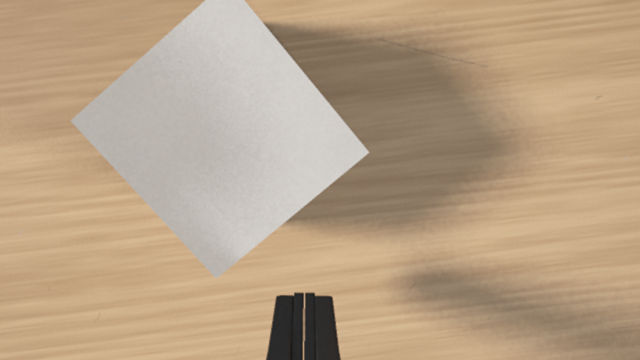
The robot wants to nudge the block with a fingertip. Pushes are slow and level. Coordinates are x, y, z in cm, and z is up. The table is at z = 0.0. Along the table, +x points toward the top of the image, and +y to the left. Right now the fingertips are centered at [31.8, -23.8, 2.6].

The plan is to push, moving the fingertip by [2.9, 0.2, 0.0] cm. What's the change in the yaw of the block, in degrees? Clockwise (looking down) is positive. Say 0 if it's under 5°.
-13
